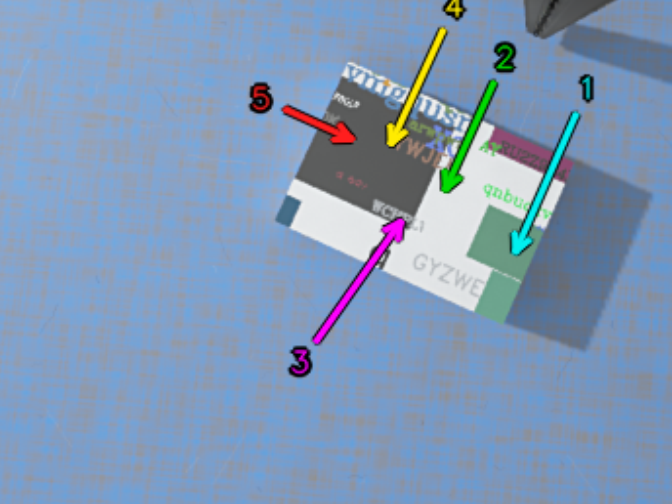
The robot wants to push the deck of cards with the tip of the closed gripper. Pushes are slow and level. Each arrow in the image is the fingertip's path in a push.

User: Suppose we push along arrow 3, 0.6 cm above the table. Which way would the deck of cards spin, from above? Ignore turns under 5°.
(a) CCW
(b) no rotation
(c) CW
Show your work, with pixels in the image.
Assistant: The push goes from (316, 340) to (400, 221).
In the image, it goes mostly up.
The center of mass is at (424, 193).
The push's line passes through the center of mass.
Pushing up, through the center of mass, slides it with almost no turn.
Answer: b
